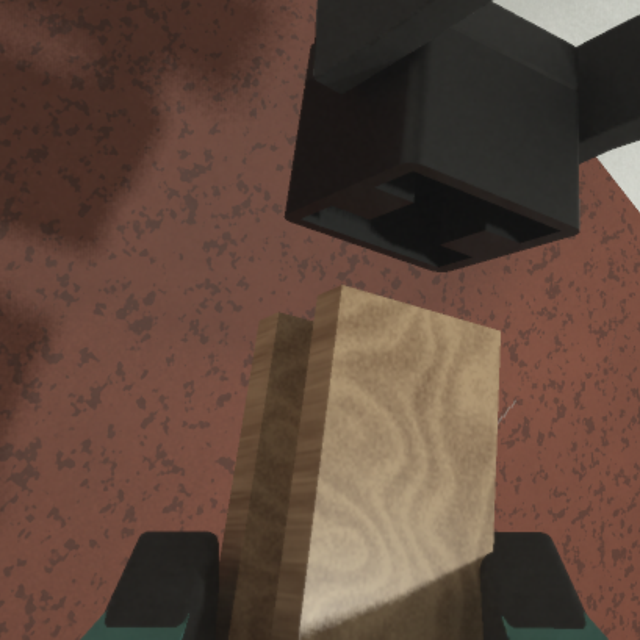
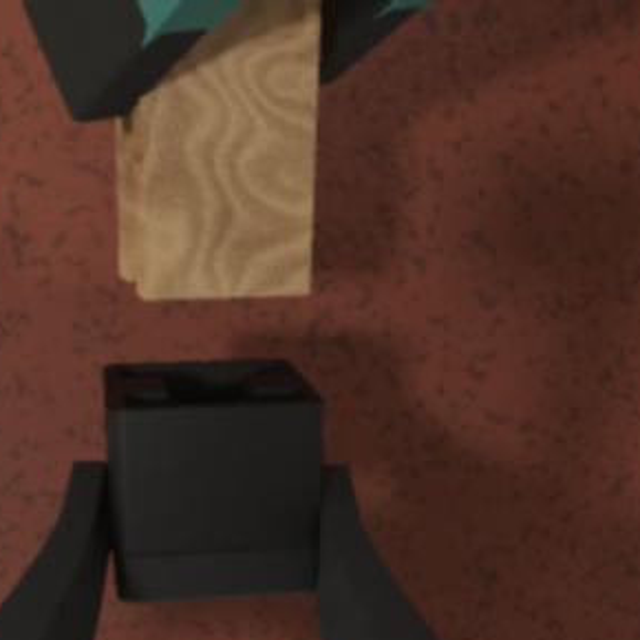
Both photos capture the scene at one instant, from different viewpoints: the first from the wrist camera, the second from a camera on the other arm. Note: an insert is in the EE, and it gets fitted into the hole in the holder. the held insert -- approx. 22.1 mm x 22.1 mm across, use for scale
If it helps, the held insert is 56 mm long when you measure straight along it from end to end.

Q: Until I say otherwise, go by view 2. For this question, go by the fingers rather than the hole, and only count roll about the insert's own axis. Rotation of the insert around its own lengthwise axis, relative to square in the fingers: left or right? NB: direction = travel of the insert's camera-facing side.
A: left
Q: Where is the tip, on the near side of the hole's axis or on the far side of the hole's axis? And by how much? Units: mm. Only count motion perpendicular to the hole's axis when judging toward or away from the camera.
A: far side, 7.3 mm
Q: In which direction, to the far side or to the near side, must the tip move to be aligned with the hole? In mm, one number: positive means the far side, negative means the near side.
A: -7.3
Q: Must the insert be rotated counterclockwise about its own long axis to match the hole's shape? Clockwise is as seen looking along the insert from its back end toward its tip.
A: no
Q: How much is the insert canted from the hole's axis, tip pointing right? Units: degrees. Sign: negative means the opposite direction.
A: -1
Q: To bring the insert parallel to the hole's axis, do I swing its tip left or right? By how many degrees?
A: right, 1°
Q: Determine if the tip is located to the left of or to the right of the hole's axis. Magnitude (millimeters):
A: right, 0.6 mm
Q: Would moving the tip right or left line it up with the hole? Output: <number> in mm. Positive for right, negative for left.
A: -0.6
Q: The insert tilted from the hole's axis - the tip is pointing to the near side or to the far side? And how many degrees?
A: 0°
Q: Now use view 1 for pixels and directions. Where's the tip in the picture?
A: (375, 325)
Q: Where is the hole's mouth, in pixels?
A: (427, 224)
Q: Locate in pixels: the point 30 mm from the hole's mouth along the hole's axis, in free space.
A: (408, 479)
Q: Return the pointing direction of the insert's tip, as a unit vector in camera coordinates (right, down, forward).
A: [0.12, -0.86, 0.50]
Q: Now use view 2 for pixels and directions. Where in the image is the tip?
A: (209, 284)
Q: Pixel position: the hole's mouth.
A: (206, 382)
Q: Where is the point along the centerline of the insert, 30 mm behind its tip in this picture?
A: (210, 48)
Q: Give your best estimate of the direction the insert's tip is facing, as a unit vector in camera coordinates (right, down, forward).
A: [-0.01, 0.93, 0.37]
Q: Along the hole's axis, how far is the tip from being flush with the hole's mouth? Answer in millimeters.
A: 12.1 mm
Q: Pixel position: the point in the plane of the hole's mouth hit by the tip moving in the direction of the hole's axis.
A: (210, 370)
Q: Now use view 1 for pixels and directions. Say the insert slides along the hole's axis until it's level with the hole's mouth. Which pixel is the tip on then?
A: (384, 233)
